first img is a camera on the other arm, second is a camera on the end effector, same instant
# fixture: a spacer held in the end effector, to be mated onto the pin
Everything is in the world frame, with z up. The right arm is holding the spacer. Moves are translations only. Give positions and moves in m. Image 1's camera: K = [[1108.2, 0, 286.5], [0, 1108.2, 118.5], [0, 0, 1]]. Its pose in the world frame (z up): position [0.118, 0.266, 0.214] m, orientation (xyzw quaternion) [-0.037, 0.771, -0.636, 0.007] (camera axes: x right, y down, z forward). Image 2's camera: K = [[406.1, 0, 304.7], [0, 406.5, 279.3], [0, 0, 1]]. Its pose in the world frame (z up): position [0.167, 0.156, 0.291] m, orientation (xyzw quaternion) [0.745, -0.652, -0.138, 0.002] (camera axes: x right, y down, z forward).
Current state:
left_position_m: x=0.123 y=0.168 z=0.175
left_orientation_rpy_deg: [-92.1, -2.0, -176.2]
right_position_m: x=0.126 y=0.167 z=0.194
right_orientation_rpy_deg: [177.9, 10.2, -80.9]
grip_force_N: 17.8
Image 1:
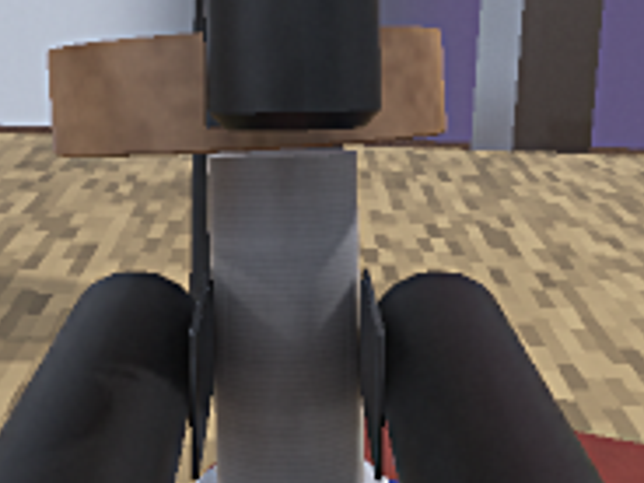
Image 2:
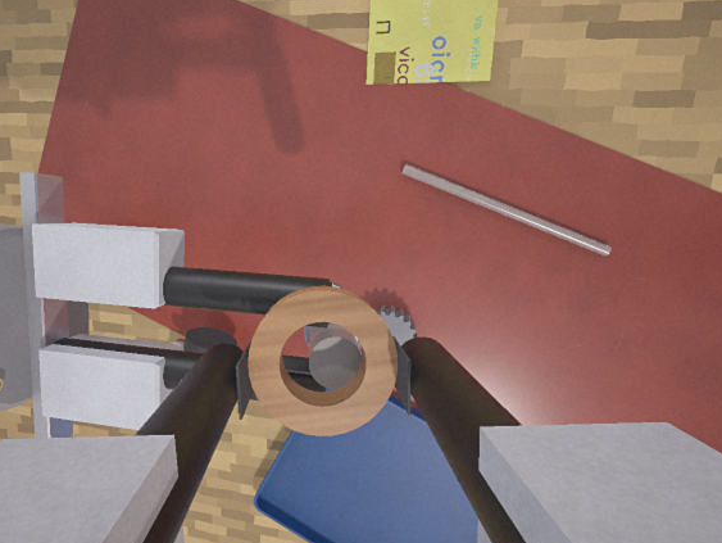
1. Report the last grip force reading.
17.8 N
